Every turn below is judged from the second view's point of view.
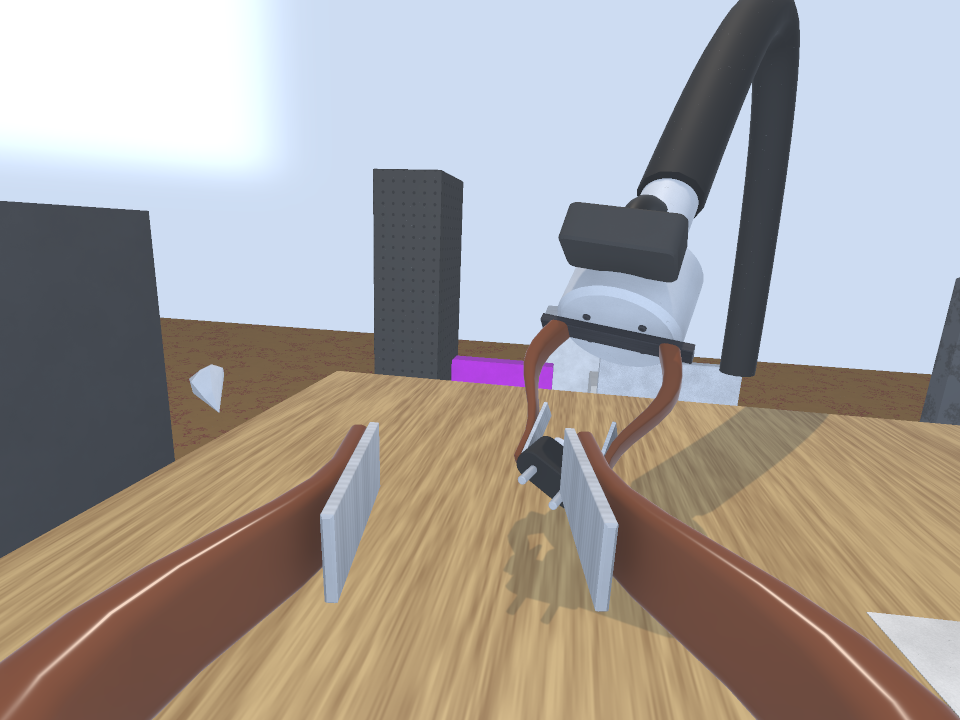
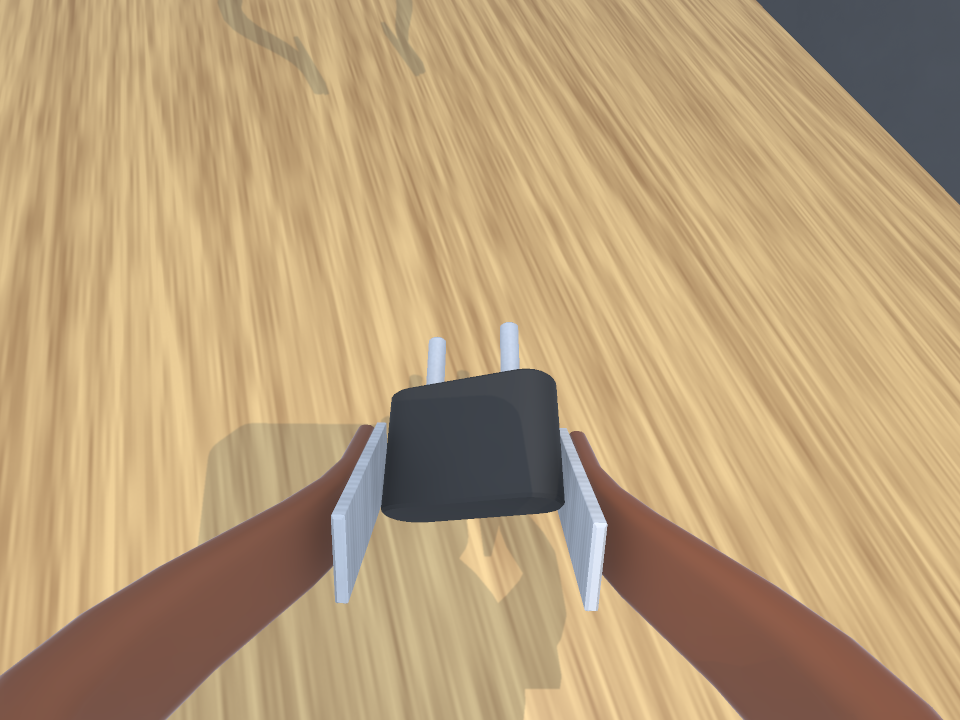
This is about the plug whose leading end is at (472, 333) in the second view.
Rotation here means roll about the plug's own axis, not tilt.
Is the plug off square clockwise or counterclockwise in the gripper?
Counterclockwise
